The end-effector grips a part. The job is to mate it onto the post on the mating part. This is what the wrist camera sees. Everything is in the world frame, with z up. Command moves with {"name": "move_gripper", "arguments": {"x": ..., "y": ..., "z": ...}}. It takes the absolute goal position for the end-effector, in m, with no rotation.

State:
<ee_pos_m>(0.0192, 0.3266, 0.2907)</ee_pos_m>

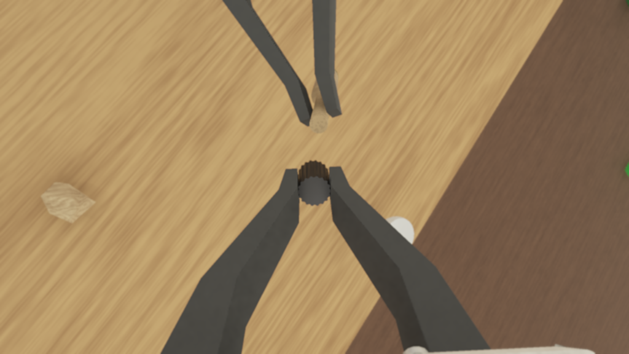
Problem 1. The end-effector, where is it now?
(0.0192, 0.3266, 0.2907)
